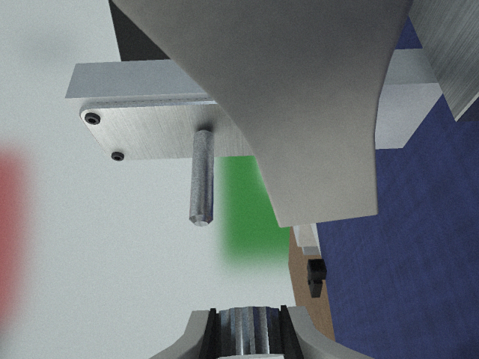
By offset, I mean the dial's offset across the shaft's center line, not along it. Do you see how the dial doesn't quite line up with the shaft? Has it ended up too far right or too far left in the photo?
It's ended up too far right.
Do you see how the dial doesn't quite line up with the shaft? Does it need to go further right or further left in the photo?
It needs to go further left.
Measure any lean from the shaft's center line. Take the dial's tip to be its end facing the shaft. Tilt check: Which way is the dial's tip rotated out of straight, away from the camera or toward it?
The tip is rotated 3° away from the camera.
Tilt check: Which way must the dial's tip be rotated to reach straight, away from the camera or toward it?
The tip must be rotated 3° toward the camera.
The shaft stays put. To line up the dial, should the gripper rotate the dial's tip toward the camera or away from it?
Rotate the tip 3° toward the camera.
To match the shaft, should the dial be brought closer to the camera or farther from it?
Closer
